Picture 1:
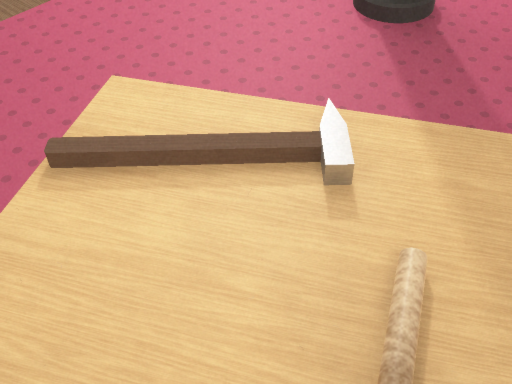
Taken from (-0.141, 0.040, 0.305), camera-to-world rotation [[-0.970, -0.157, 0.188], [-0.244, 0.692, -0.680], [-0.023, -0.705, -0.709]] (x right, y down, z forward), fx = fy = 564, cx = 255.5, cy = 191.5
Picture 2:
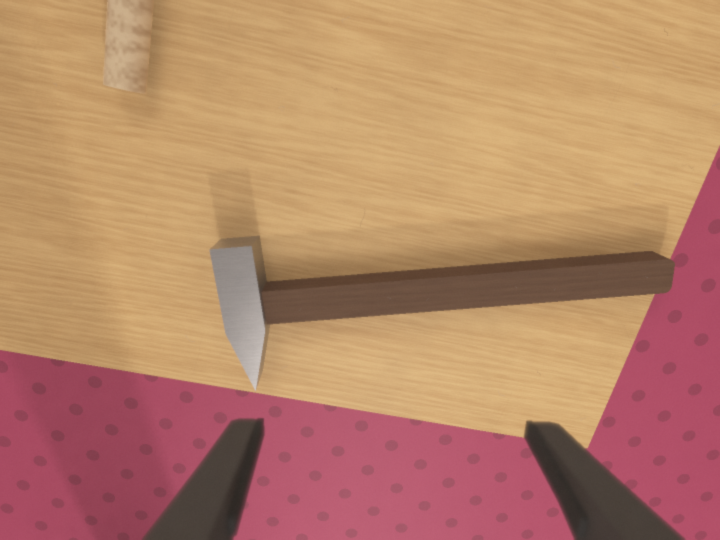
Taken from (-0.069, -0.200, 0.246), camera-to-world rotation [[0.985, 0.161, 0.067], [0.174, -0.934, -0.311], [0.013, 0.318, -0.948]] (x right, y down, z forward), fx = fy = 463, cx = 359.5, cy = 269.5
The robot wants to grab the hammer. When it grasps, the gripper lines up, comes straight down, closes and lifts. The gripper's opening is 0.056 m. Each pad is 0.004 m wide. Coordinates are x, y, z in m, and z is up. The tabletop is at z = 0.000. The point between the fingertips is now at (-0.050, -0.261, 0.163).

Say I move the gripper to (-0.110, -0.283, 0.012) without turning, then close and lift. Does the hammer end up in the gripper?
Yes

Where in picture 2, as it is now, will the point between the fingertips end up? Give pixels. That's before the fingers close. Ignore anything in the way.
(251, 264)

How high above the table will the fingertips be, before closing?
0.012 m

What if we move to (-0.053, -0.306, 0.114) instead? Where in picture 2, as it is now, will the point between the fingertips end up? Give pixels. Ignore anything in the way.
(347, 442)

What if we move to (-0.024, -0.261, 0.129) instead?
(471, 364)

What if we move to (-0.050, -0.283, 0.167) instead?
(377, 524)

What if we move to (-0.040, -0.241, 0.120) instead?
(431, 279)

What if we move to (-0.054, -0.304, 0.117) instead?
(344, 442)

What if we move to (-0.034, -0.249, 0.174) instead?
(493, 423)
